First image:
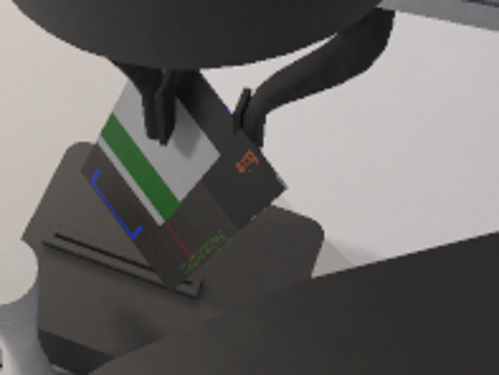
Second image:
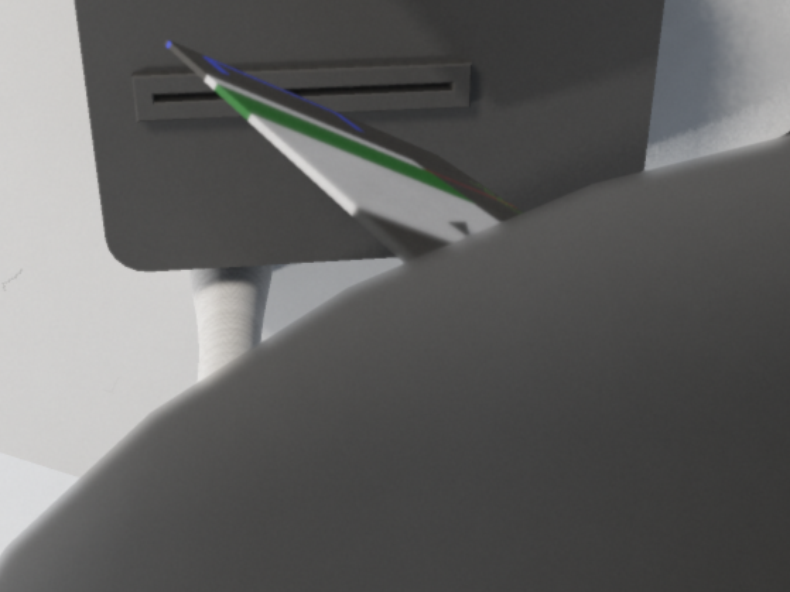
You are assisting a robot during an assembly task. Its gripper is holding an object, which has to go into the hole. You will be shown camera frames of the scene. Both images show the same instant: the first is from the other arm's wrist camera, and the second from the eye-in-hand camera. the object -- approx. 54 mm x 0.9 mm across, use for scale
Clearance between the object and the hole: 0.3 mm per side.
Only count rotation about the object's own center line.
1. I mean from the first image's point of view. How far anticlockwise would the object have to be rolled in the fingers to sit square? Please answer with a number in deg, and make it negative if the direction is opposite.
+29
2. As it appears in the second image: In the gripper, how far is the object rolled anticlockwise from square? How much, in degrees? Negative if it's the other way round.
-29
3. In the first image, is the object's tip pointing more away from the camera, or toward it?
away
